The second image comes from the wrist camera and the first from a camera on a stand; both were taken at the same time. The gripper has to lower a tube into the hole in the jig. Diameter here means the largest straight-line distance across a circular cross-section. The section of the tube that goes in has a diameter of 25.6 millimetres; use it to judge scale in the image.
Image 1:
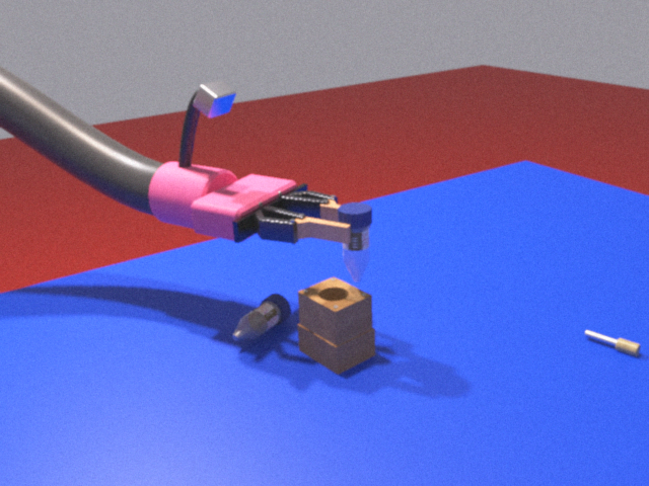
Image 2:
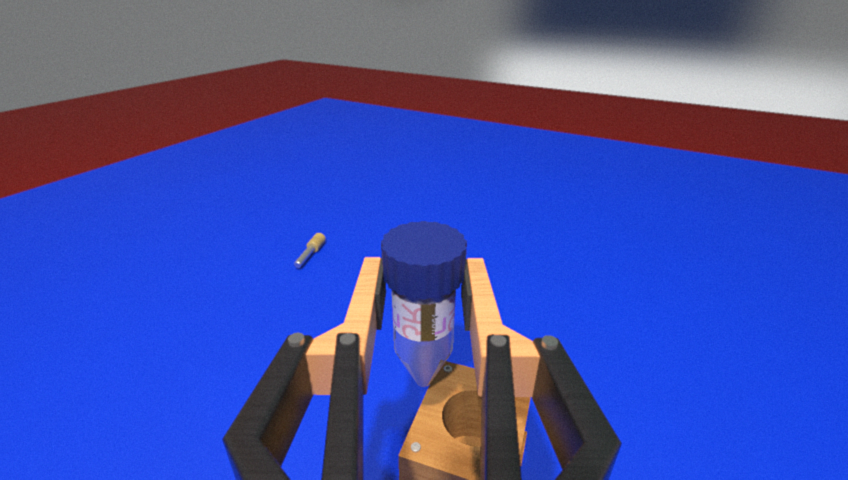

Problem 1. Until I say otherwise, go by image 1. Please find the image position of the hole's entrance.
[333, 294]
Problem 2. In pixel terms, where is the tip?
[357, 280]
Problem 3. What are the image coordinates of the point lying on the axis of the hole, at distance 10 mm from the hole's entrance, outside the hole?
[333, 284]
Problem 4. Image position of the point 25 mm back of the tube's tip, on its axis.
[356, 257]
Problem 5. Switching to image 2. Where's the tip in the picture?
[423, 381]
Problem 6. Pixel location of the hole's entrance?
[474, 416]
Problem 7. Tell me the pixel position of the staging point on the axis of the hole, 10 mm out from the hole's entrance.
[476, 401]
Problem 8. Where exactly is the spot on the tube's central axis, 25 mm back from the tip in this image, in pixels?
[423, 341]
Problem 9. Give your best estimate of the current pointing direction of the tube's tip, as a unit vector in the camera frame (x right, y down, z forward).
[0.00, 0.86, 0.51]
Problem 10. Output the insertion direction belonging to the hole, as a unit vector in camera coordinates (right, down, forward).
[-0.01, 0.86, 0.51]
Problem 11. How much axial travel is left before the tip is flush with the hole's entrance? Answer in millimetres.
6.8 mm
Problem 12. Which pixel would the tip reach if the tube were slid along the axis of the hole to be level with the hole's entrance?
[423, 391]
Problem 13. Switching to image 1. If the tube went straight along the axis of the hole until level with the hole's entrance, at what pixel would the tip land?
[357, 287]
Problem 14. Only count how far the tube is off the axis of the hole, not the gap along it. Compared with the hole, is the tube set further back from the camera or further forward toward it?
Further back
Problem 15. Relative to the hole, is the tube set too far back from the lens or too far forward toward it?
Too far back from the lens, 13.0 mm.
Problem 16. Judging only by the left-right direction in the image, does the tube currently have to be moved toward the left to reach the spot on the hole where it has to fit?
Yes
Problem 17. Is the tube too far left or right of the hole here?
right
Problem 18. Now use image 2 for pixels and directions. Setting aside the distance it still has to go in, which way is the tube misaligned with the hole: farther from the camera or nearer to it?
Farther
